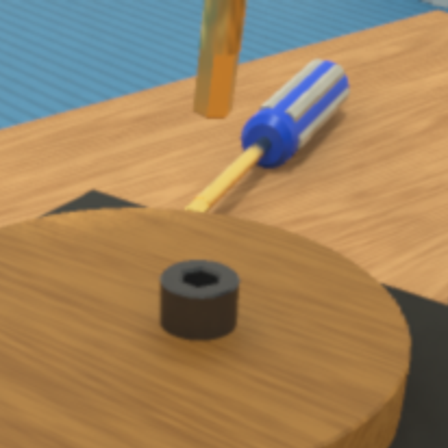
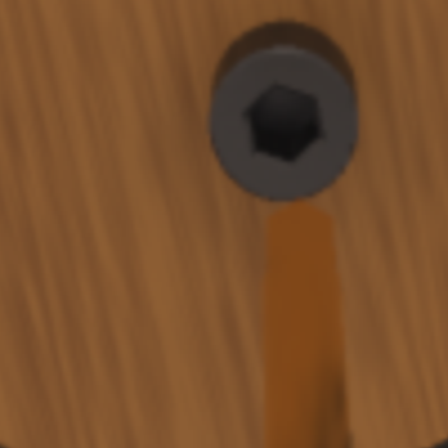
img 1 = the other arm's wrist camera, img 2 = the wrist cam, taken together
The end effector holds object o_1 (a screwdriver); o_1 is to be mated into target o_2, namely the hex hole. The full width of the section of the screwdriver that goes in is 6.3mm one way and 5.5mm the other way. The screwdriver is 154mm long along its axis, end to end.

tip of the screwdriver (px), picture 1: x=212, y=112
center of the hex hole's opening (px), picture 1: x=199, y=276
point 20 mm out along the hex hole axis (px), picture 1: x=204, y=163
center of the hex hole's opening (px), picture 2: x=283, y=127
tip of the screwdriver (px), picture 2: x=299, y=233
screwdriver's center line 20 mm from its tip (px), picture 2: x=304, y=348
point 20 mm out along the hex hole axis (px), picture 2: x=282, y=203
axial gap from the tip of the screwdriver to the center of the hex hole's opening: 27.8 mm
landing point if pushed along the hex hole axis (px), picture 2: x=299, y=125
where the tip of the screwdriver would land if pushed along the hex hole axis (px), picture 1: x=205, y=273
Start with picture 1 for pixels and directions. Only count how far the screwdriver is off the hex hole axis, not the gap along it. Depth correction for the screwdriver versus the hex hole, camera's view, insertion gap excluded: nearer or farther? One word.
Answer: nearer
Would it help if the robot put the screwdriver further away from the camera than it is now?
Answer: No
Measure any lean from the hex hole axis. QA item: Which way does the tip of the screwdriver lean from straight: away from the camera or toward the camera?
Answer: The tip leans 3° away from the camera.
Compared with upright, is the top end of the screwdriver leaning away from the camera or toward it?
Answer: toward
